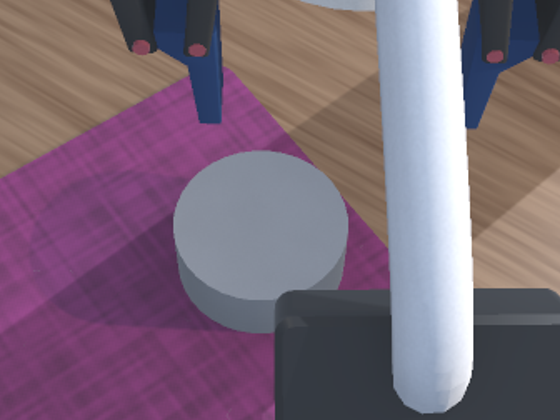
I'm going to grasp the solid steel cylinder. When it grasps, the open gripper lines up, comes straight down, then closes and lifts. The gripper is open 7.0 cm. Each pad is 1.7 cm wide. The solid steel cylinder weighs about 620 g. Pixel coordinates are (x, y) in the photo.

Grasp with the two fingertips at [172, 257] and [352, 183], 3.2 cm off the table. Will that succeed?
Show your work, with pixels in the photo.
Way in: clear.
Between the pads: nothing. They close 0.6 cm short of it.
Answer: No.
